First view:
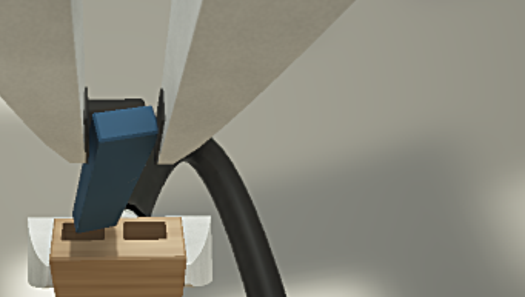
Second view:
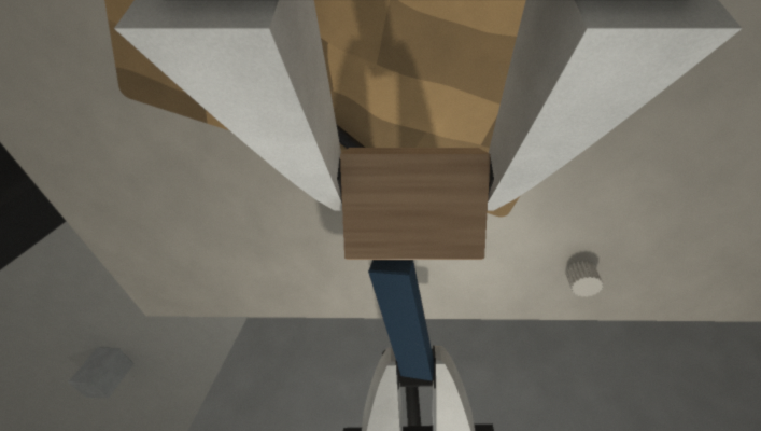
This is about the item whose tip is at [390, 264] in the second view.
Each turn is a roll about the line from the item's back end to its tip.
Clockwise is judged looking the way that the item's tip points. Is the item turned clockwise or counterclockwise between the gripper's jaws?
Counterclockwise

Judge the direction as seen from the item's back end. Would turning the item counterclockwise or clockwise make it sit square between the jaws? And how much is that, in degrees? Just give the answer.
13.7 degrees clockwise

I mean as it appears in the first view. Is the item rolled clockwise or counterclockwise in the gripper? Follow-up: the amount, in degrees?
13.7 degrees counterclockwise

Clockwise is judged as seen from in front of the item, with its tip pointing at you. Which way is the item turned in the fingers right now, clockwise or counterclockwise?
Clockwise
